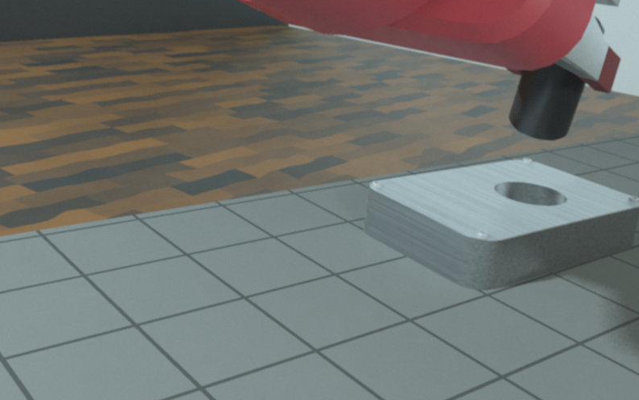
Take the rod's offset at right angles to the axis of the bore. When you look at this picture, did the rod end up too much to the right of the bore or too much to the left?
left
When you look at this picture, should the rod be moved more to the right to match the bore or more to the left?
right
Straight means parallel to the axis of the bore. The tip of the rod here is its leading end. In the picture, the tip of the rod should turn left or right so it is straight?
right
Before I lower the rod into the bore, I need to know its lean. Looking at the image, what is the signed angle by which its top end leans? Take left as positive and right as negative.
-7°
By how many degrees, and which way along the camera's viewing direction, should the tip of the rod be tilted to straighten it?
19° toward the camera
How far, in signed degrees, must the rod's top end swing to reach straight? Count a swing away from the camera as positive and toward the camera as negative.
+19°
